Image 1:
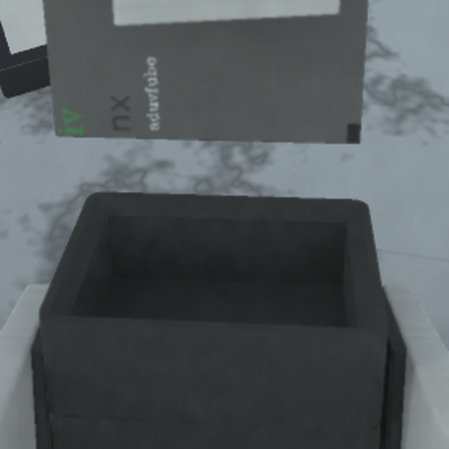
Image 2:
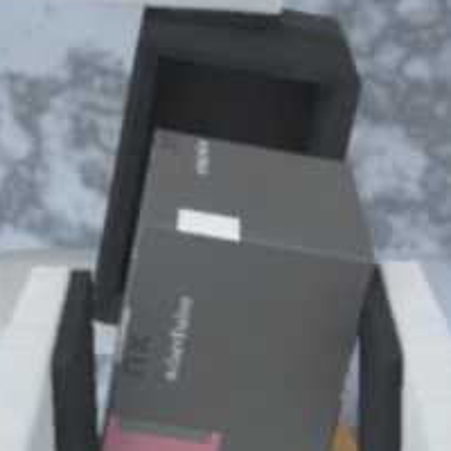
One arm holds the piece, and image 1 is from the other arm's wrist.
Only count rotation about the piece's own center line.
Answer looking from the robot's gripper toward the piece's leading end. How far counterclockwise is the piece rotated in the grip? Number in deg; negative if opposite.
-12
